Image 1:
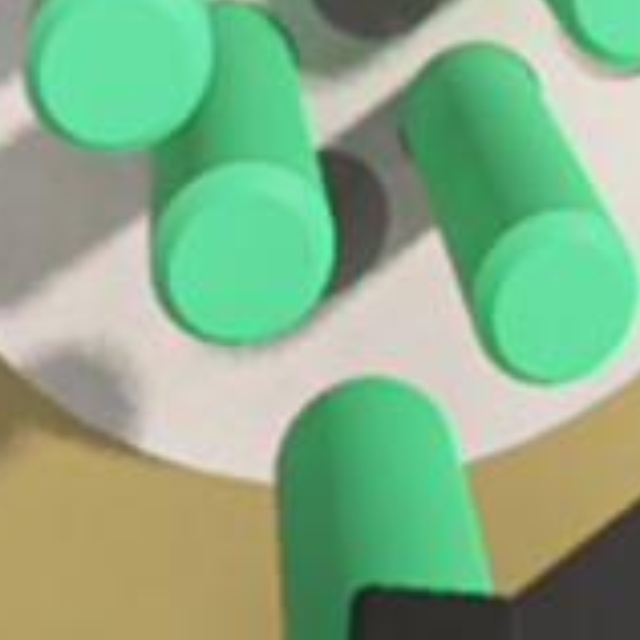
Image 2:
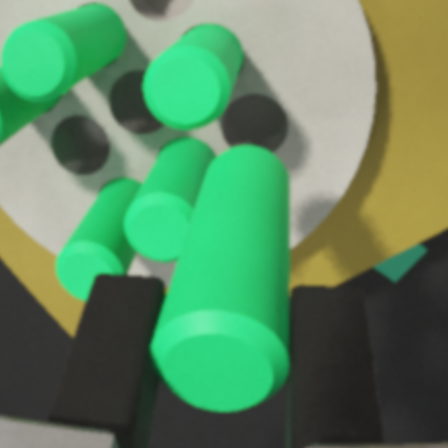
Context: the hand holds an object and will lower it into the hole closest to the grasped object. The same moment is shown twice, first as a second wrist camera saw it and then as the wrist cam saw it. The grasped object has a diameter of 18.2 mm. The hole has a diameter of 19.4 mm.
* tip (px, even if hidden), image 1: [363, 454]
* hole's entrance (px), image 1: [315, 224]
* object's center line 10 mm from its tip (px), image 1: [374, 529]
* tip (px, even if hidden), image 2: [248, 181]
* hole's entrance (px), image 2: [254, 126]
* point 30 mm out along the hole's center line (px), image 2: [249, 163]
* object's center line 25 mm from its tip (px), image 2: [238, 242]
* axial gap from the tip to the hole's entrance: 40.9 mm
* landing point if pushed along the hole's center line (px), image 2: [255, 126]
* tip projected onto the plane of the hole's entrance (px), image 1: [314, 225]

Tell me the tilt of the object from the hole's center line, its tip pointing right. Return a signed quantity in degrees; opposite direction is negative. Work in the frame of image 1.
2
